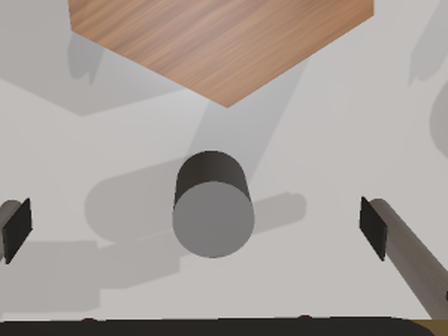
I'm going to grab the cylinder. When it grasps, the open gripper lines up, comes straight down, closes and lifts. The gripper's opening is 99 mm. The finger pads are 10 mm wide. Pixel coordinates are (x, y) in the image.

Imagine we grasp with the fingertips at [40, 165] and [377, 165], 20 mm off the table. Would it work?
No.
